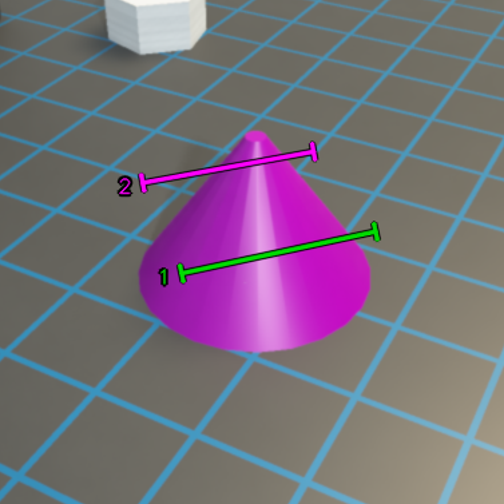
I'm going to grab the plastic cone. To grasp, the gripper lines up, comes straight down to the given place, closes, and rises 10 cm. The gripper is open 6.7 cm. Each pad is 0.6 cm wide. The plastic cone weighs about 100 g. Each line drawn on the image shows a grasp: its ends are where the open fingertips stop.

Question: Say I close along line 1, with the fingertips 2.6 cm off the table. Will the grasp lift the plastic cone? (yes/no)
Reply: no
